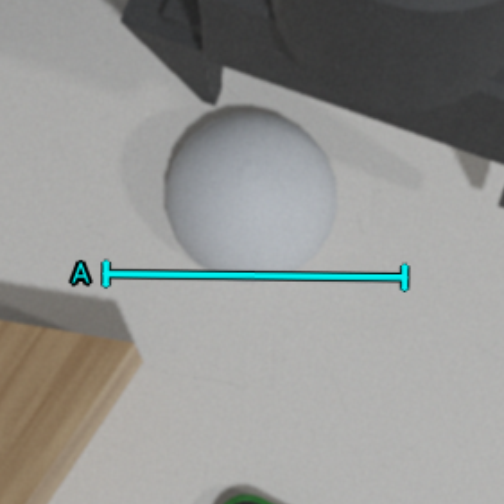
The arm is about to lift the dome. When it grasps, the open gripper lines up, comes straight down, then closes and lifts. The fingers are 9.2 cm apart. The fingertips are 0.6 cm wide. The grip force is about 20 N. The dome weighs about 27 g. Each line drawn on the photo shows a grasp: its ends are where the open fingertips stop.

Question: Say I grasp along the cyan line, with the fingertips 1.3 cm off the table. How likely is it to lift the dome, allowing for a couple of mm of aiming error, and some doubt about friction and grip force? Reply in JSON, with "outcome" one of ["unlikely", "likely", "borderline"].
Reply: {"outcome": "unlikely"}
